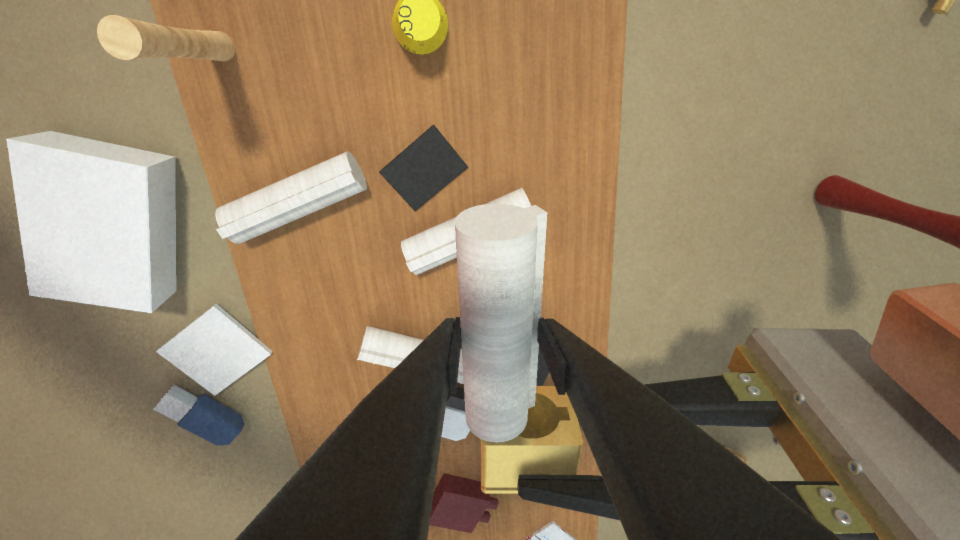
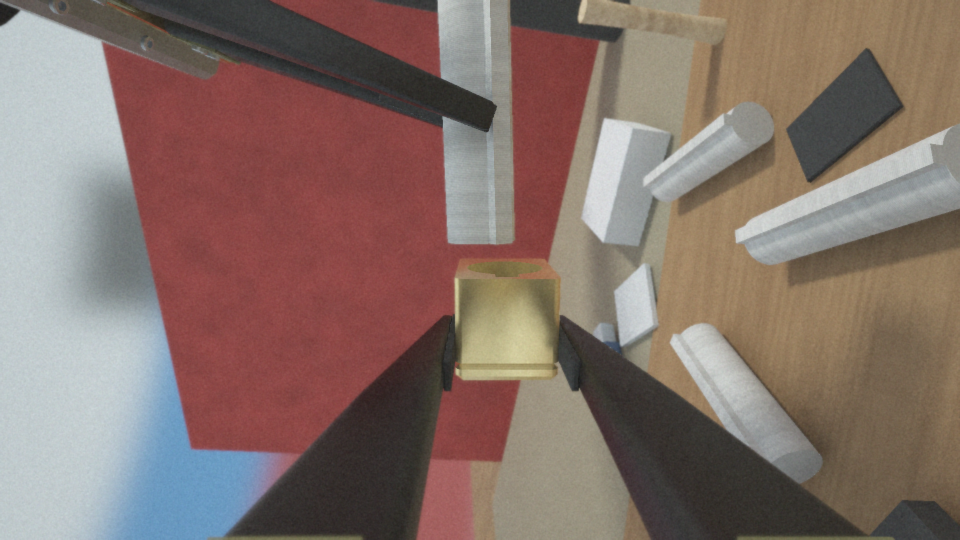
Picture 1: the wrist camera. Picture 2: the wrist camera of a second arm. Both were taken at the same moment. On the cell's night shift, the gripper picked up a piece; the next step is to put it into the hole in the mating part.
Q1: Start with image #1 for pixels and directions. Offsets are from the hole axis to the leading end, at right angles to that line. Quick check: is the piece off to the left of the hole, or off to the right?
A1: It's off to the left.
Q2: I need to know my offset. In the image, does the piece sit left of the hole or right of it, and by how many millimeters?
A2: Left of it, 12.1 mm
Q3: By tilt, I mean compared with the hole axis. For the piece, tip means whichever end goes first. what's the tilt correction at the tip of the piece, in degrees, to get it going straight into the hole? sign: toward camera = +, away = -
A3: +2°
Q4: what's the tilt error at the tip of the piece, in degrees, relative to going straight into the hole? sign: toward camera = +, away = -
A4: -2°
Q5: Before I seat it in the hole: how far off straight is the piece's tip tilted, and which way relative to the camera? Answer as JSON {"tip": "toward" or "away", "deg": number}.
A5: {"tip": "away", "deg": 2}
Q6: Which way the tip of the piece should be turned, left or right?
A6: It should be turned to the left.
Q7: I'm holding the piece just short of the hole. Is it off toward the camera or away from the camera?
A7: It's off toward the camera.
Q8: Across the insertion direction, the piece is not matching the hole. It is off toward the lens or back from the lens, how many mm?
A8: Toward the lens, 8.8 mm.
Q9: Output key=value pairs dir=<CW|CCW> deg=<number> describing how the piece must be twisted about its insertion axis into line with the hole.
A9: dir=CW deg=29
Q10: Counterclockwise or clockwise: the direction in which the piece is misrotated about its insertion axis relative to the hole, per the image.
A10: counterclockwise
